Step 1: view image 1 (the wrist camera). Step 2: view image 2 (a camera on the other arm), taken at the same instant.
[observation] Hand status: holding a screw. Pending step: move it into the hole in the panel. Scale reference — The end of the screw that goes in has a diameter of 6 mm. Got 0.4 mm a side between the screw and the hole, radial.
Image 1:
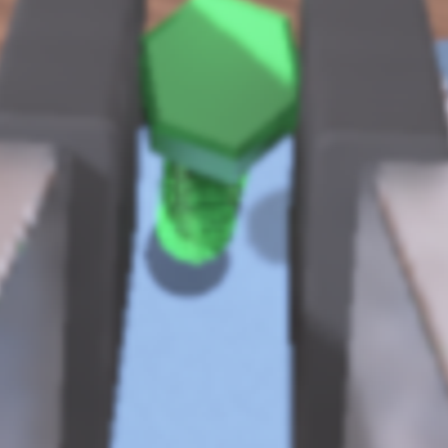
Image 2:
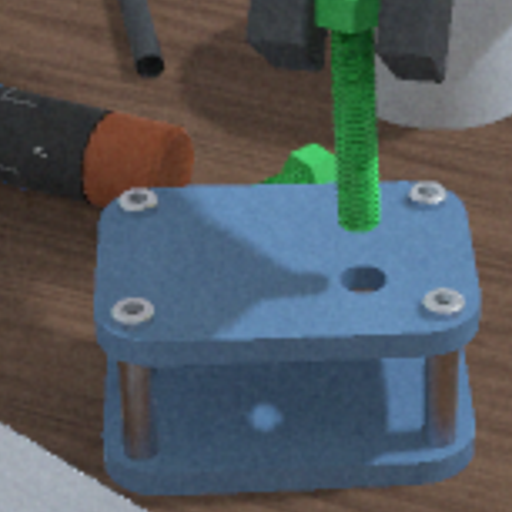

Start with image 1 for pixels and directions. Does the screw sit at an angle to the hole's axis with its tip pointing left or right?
left
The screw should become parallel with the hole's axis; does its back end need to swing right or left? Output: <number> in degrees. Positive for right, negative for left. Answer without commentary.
-2
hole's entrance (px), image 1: [188, 253]
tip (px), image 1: [196, 222]
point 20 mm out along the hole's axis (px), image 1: [187, 189]
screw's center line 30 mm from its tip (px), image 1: [214, 110]
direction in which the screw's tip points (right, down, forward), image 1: [-0.05, 0.45, 0.89]
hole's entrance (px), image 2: [363, 279]
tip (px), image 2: [359, 222]
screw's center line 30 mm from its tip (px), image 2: [352, 33]
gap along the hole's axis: 9.7 mm
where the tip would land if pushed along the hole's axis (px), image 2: [358, 279]
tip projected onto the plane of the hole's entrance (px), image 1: [196, 252]
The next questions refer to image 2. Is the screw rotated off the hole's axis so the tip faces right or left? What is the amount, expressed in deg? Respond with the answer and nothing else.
right, 2 deg
